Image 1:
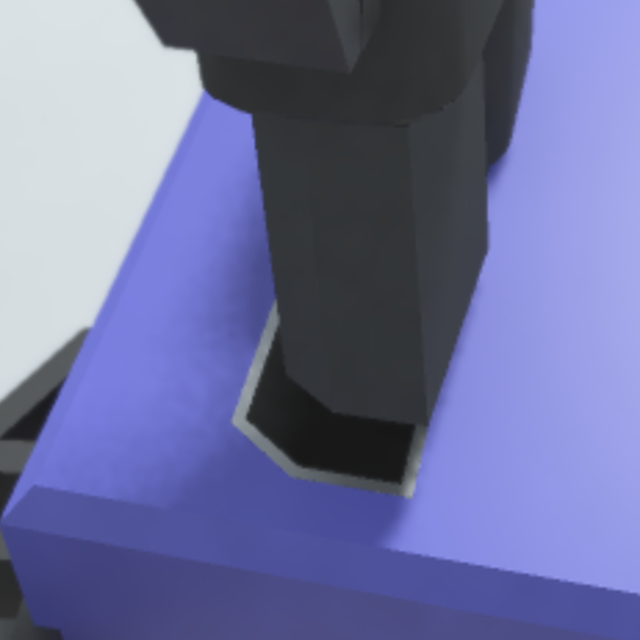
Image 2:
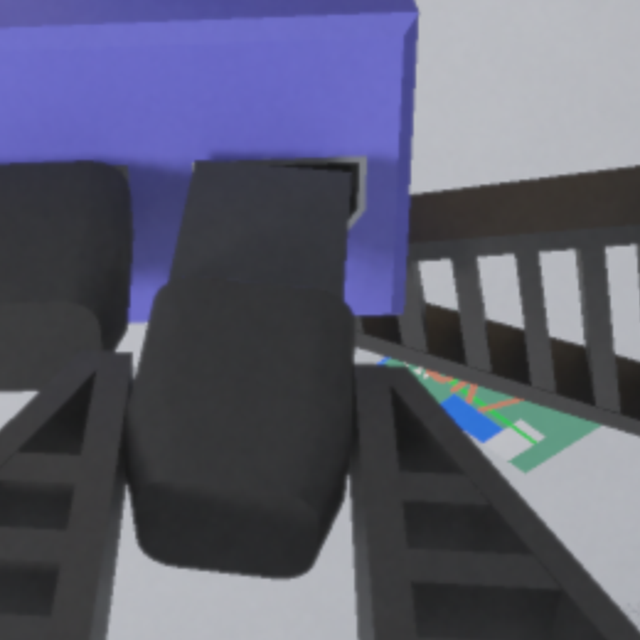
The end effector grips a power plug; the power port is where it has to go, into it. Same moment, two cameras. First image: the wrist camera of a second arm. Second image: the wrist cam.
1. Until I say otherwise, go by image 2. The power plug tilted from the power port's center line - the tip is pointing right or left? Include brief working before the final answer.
Tip at (271, 198)
30 mm back along its center line: (235, 457)
If it were straight, that would be at (296, 436)
The difference has a component of 63.0 px left
At about 14.01 px/mm, that's 63.0 / 14.01 = 4.5 mm
Its back end leans asin(4.5 / 30) = 9° that way, so its tip points right
So: Right
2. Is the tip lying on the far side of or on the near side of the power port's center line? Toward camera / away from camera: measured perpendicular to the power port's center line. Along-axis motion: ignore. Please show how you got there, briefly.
Image 2: tip at (271, 198), power port at (279, 203)
Image 1: tip at (387, 324), power port at (350, 354)
Let g be the gap along the axis, d the offset away from image 2's camera, and s the offset to the right in image 2
s ≈ -0.7 mm
In image 2 it looks -0.5 mm out along the axis: 0.57 g + 0.82 d = -0.5
In image 1 it looks 2.0 mm across the axis (right is positive): -0.98 d - 0.19 s = 2.0
Solving: g = 1.9 mm, d = -1.9 mm
So: Near side
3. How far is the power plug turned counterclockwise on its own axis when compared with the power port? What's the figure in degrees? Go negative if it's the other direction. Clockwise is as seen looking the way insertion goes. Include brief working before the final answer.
Across its tip, its midline runs from (195, 191) to (348, 205)
Matched to the power port, that would run from (195, 194) to (348, 202)
So it's rolled about 3° clockwise
So: -3
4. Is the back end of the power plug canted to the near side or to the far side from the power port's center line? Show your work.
Tip at (271, 198)
30 mm back along its center line: (235, 457)
If it were straight, that would be at (296, 436)
The difference has a component of 19.1 px to the far side
At about 10.32 px/mm, that's 19.1 / 10.32 = 1.9 mm
Its back end leans asin(1.9 / 30) = 4° that way, so its tip points to the near side
So: Far side
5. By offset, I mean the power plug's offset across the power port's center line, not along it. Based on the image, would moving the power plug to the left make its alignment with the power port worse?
Yes
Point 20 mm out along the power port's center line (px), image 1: (332, 59)
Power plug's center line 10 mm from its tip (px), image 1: (374, 165)
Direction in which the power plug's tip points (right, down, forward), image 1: [0.07, 0.85, 0.53]
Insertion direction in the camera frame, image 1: [0.03, 0.75, 0.66]
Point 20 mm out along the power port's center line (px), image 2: (295, 345)
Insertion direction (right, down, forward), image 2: [-0.01, -0.49, 0.87]
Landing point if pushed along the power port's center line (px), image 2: (270, 186)
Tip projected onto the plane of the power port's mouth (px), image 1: (388, 347)
